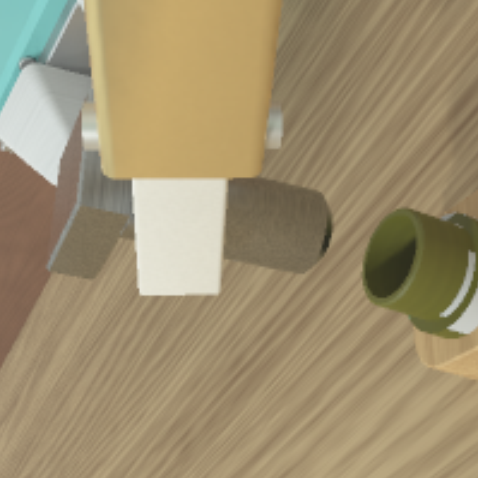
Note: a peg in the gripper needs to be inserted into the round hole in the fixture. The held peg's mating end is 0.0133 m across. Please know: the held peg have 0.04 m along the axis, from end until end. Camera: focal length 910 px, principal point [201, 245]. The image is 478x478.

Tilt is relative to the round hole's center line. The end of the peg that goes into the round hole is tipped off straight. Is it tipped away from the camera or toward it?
toward
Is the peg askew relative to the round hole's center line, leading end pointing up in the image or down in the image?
up
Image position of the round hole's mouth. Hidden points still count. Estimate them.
[389, 256]
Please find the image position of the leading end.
[319, 234]
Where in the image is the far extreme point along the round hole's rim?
[368, 249]
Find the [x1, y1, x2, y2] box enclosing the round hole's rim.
[365, 214, 416, 298]
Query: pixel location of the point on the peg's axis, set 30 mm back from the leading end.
[133, 193]
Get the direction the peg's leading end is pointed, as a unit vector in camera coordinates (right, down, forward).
[0.94, 0.20, 0.29]
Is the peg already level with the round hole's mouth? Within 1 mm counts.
no
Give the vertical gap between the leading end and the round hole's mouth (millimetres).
13.3 mm
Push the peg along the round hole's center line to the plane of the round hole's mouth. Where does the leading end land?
[390, 257]
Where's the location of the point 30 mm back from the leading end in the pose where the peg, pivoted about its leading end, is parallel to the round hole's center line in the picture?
[140, 177]
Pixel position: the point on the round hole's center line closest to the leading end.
[319, 233]
